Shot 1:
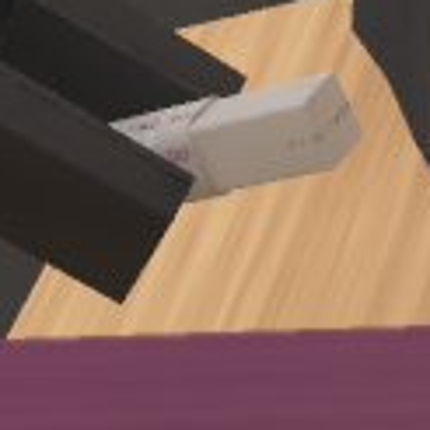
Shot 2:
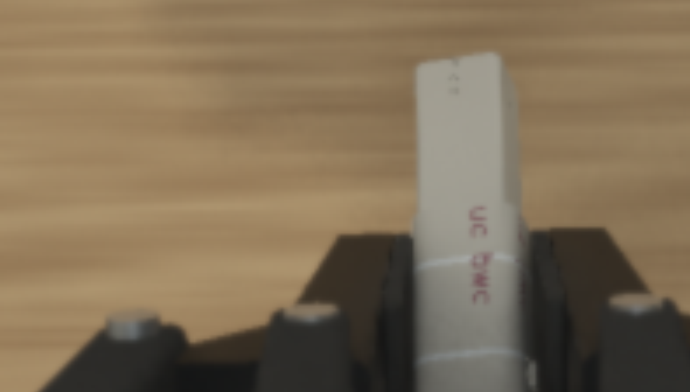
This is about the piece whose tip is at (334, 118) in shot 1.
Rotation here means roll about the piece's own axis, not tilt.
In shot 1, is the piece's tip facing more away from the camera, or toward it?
Toward
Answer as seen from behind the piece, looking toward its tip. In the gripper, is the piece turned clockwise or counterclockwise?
Counterclockwise
